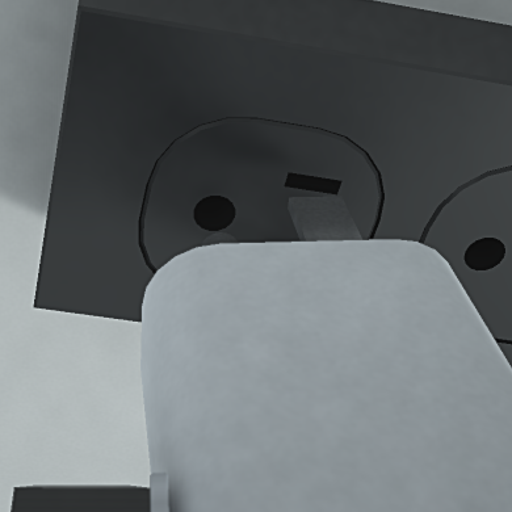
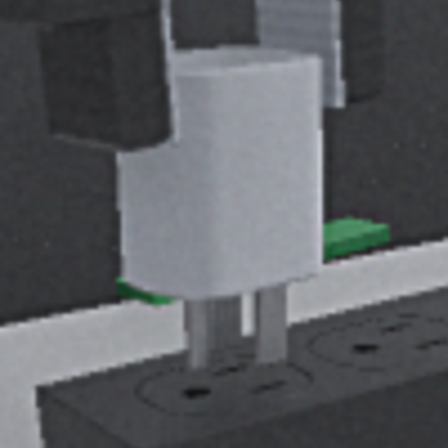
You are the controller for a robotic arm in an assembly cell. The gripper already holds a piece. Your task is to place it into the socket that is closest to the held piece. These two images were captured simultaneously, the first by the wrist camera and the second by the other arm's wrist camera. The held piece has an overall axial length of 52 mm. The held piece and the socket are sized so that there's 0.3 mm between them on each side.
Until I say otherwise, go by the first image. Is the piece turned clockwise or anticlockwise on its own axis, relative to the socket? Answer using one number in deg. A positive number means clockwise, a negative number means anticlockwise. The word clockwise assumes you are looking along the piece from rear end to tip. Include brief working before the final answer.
Across its tip, its midline runs from [199, 246] to [331, 243]
Matched to the socket, that would run from [201, 237] to [329, 252]
So it's rolled about 9° anticlockwise
Answer: -9
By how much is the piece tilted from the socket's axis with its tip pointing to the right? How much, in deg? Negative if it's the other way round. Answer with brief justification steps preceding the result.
Tip at [266, 245]
30 mm back along its center line: [326, 430]
If it were straight, that would be at [307, 427]
The difference has a component of 17.9 px to the right
At about 10.79 px/mm, that's 17.9 / 10.79 = 1.7 mm
Its rear end leans asin(1.7 / 30) = 3° that way, so its tip points to the left
Answer: -3
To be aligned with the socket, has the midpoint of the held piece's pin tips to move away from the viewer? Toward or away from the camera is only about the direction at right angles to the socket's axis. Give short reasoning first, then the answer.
The first image: tip at [266, 245], socket at [259, 220]
The second image: tip at [226, 361], socket at [224, 384]
Let g be the gap along the axis, d the offset away from the first image's camera, and s the offset to the right in the first image
s ≈ 0.1 mm
In the first image it looks 3.1 mm out along the axis: 0.56 g + 0.83 d = 3.1
In the second image it looks 4.1 mm out along the axis: 0.94 g - 0.2 d + 0.26 s = 4.1
Solving: g = 4.5 mm, d = 0.7 mm
Answer: No
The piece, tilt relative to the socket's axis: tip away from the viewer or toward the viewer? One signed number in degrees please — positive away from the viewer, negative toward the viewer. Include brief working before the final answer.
If it were straight, the piece would be seen about 35° from end-on
It's seen about 37° from end-on
Its rear end leans 37 - 35 = 2° away from the viewer, so its tip points toward the viewer
Answer: -2
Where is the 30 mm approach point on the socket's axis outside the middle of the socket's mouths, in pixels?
[297, 387]
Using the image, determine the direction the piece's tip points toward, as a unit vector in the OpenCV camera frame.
[-0.08, -0.55, 0.83]
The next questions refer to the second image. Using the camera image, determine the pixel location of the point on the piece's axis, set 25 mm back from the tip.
[222, 222]
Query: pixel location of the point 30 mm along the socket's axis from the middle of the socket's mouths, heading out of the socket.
[209, 219]
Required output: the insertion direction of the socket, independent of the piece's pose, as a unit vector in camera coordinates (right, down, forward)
[0.05, 0.92, 0.39]
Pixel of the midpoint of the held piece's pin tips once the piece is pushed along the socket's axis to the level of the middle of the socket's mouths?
[228, 385]
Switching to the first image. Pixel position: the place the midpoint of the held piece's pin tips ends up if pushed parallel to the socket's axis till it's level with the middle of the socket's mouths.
[261, 225]
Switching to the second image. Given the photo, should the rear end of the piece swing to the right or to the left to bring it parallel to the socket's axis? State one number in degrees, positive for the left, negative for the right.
+3
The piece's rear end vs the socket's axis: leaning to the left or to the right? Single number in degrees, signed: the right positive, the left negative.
+3
